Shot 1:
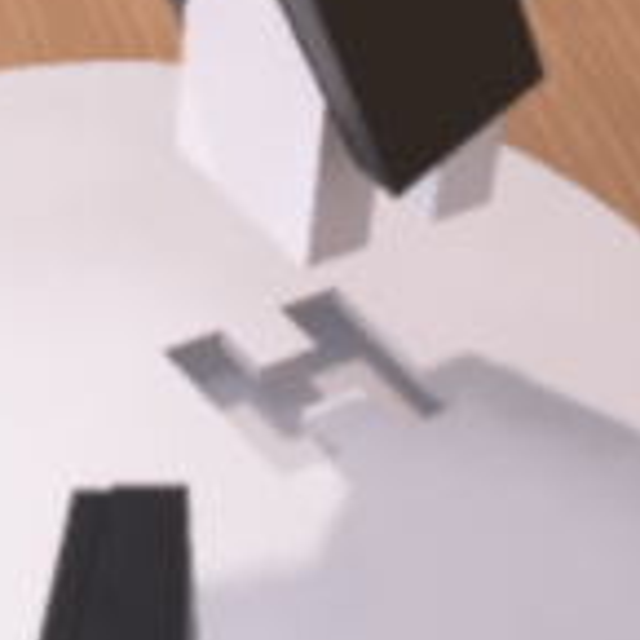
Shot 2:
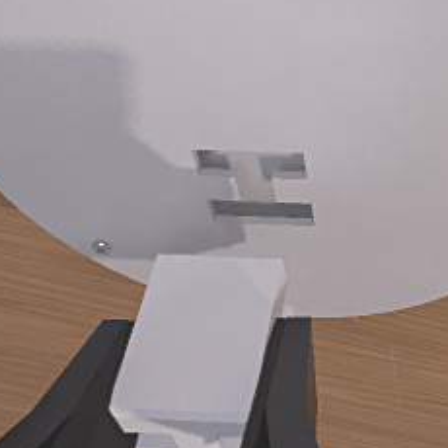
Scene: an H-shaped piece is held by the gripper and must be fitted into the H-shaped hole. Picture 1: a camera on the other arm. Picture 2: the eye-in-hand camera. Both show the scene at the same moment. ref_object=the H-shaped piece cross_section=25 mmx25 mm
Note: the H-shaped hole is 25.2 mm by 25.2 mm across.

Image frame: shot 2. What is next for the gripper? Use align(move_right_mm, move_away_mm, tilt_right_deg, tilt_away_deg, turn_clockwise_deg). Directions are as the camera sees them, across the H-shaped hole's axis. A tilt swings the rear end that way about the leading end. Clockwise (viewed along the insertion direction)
align(-0.1, 0.1, 0, 0, 0)

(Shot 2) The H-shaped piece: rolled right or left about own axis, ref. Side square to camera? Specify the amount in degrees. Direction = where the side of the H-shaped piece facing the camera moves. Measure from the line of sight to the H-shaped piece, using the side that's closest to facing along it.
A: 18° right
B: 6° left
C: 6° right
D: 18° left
D

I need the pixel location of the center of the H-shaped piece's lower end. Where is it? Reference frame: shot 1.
x=332, y=183

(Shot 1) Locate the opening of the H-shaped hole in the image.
x=309, y=377

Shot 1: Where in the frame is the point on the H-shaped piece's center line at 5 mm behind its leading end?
x=336, y=146

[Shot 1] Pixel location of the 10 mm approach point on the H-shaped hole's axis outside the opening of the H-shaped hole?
x=317, y=311

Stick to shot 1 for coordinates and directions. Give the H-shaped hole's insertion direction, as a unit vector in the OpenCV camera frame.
[-0.12, 0.80, 0.59]

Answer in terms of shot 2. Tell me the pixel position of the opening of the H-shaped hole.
x=256, y=189

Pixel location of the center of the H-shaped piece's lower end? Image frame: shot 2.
x=232, y=288

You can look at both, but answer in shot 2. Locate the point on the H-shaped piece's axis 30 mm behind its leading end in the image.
x=200, y=419

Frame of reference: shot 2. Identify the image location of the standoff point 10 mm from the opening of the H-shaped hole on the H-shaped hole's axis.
x=248, y=222

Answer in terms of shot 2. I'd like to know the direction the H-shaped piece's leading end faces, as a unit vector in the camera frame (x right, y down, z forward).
[0.06, -0.77, 0.63]

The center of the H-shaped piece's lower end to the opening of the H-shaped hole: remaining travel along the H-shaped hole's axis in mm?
28.3 mm

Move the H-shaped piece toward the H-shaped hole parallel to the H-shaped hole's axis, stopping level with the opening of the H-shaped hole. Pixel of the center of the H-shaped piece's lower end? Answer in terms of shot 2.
x=256, y=189

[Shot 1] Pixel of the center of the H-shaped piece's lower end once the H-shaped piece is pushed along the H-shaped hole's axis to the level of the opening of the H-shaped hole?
x=309, y=377
